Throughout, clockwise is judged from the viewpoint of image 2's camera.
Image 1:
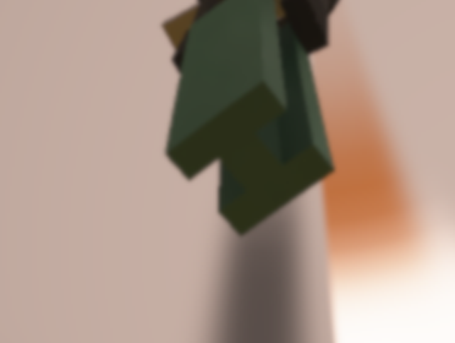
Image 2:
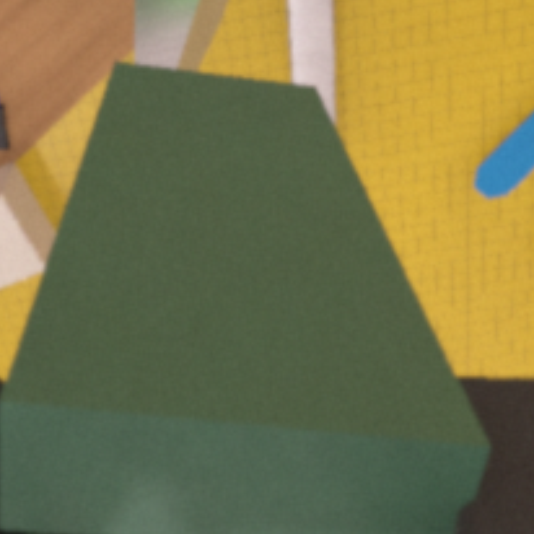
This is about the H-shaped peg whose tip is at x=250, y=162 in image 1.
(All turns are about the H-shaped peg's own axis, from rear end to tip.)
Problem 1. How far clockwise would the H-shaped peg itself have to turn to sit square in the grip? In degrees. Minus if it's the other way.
-8

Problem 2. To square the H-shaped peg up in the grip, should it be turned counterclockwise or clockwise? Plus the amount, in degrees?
8° counterclockwise
